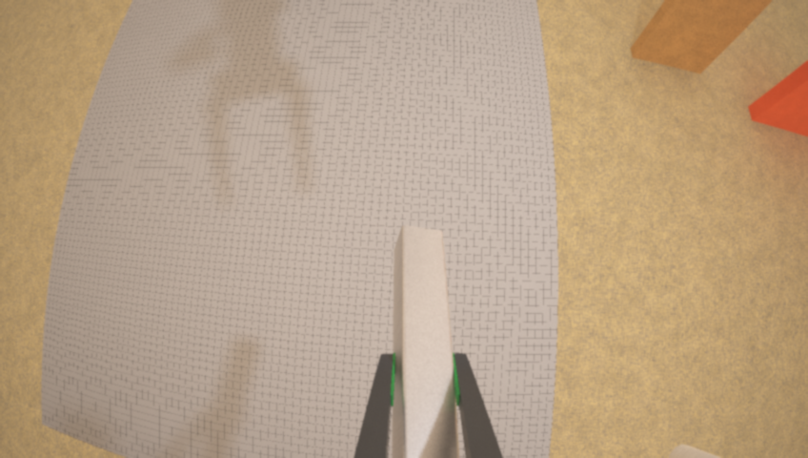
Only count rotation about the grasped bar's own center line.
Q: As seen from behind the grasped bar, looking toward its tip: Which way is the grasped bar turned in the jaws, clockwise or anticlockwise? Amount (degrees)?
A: clockwise, 14 degrees
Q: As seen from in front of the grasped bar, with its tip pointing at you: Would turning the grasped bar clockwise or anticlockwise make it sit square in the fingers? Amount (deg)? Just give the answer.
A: clockwise, 14 degrees
